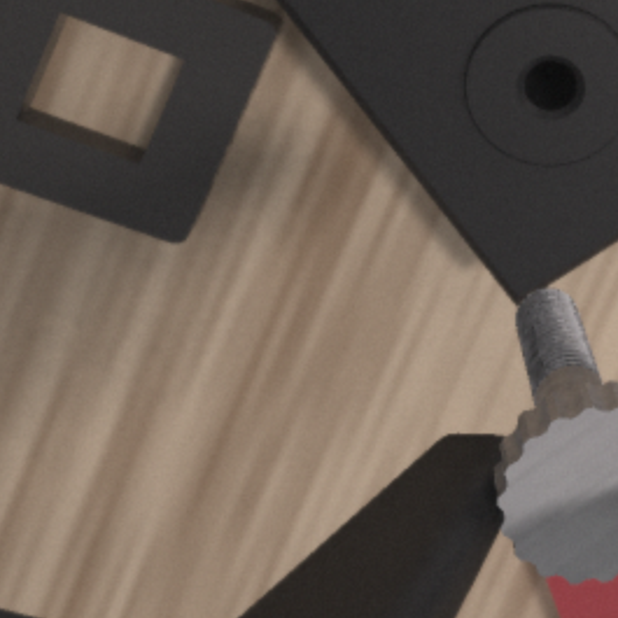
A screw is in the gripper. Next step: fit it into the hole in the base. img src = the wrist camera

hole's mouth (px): (550, 87)
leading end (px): (546, 315)
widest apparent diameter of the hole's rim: 54 px
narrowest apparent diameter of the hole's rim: 50 px
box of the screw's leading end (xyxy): [515, 287, 577, 344]
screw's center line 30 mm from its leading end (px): (589, 463)
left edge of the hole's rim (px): (523, 86)
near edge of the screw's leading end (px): (547, 287)
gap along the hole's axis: 65.2 mm
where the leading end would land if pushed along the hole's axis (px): (554, 115)
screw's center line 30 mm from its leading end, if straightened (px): (539, 478)
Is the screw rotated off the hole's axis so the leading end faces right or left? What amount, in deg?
left, 7.0°
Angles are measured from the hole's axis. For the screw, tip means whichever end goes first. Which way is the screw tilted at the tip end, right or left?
Left
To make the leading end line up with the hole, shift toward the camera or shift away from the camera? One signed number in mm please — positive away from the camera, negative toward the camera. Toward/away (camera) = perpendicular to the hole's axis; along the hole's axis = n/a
-3.9
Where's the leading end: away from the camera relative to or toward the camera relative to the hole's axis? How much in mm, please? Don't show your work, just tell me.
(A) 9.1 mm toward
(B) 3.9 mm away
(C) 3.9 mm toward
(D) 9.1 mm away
B
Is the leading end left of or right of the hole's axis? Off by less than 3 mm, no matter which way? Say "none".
none
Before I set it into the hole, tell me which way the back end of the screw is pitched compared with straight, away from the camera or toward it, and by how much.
Toward the camera by 2.0°
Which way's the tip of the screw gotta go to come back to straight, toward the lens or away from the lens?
Toward
